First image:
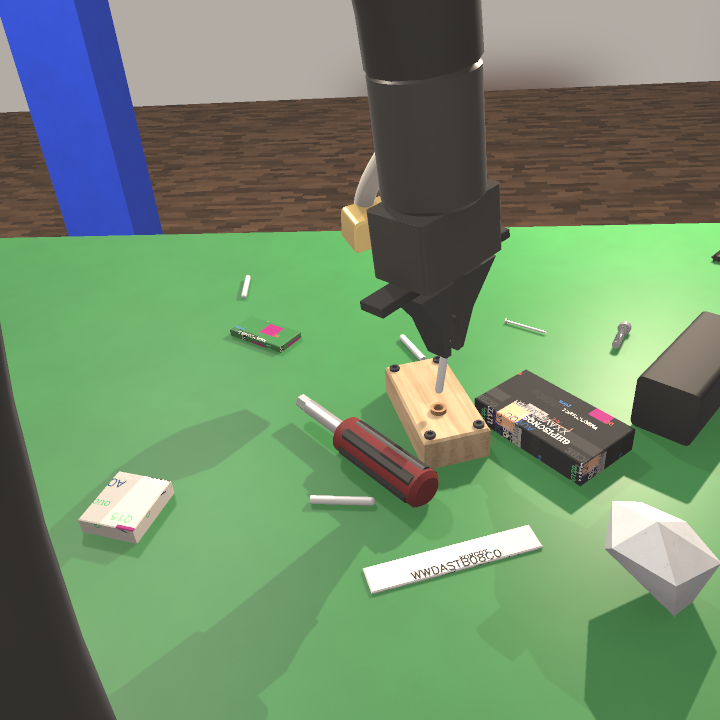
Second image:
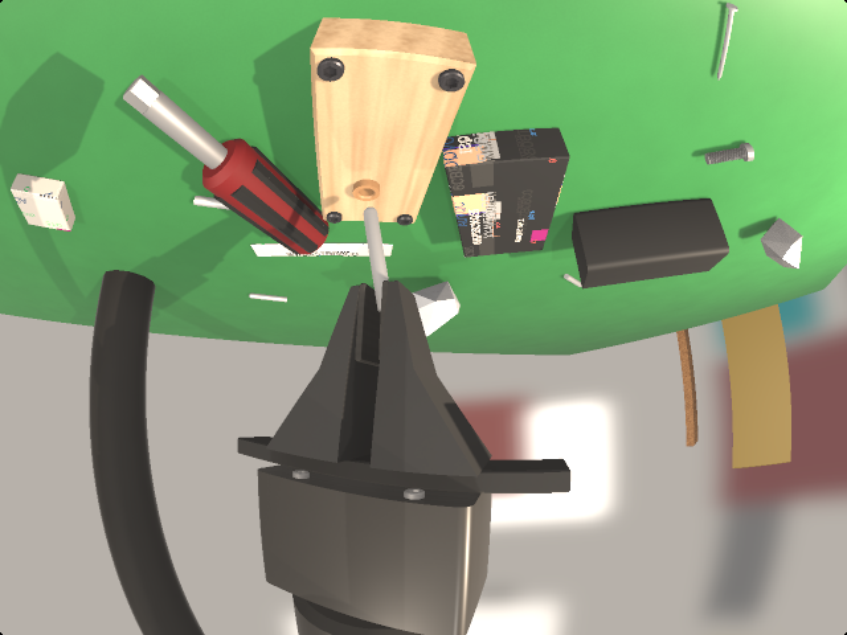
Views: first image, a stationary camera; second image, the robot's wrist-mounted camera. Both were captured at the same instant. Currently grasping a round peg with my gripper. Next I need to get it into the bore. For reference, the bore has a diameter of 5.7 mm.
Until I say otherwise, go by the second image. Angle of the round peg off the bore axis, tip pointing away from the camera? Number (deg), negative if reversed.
-0.2
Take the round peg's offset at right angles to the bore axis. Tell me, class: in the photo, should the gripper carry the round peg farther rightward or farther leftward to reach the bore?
It should carry it farther leftward.
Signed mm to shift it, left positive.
1.4 mm
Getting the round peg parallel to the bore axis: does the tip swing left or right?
Right
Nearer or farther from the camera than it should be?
nearer
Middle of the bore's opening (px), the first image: (438, 407)
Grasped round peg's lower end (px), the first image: (438, 392)
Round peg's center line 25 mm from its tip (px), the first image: (443, 358)
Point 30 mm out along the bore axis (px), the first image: (437, 367)
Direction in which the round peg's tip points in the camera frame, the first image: [-0.07, 0.85, 0.52]
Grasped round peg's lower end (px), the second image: (369, 208)
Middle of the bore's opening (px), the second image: (366, 193)
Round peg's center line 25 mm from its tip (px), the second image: (379, 272)
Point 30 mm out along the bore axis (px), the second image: (364, 266)
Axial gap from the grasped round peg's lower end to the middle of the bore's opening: 8.6 mm
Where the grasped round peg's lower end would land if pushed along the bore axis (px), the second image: (370, 188)
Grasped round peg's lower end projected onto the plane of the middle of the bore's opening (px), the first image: (438, 403)
